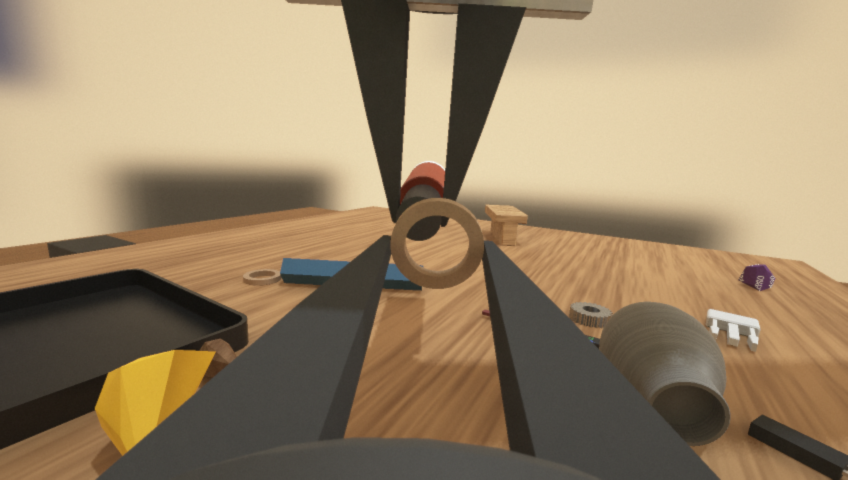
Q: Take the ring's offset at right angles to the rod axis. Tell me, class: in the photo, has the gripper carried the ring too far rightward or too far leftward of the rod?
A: It has carried it too far rightward.
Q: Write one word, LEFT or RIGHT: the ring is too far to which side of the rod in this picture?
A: RIGHT
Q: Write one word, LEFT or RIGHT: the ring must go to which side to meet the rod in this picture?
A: LEFT
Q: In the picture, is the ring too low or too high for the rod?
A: It's too high in the picture.
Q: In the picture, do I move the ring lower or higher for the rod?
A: Move it lower in the picture.
